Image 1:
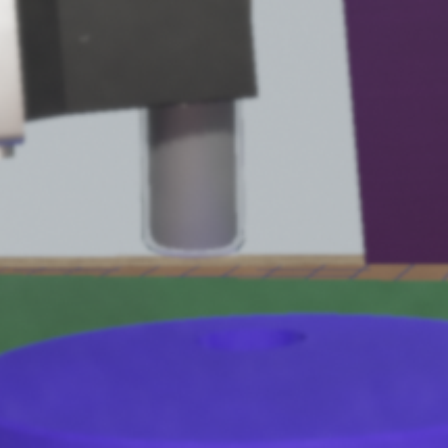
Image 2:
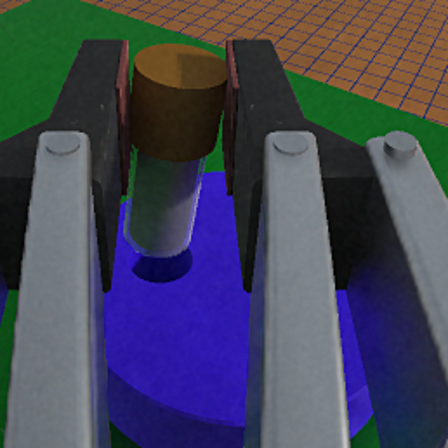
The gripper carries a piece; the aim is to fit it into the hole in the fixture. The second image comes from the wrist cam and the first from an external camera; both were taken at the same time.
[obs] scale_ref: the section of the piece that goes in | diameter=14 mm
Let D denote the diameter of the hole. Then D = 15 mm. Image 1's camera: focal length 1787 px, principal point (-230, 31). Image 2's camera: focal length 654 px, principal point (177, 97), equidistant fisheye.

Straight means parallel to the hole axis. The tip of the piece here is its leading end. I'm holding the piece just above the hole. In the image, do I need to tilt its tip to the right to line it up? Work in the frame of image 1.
Yes

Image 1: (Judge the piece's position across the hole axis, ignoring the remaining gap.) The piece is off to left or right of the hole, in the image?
Left

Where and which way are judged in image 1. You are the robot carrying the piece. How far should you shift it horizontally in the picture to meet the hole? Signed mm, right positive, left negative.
+7 mm

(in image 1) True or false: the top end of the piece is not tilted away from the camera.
True
